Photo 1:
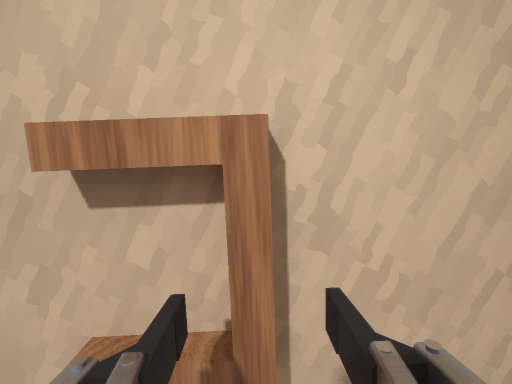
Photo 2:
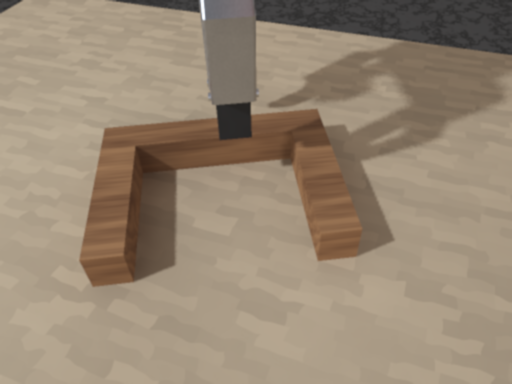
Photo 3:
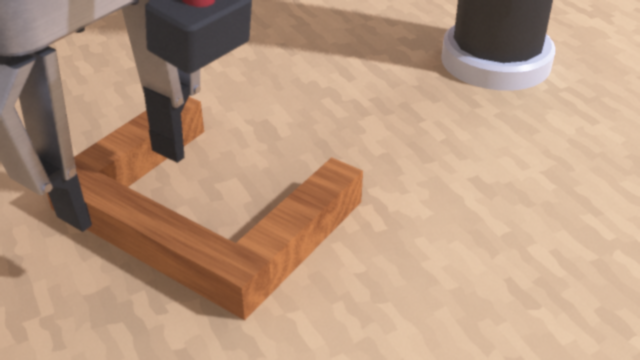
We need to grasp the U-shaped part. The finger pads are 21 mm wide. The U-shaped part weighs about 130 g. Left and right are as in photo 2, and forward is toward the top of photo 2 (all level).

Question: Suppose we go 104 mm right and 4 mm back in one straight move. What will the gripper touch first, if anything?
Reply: Nothing
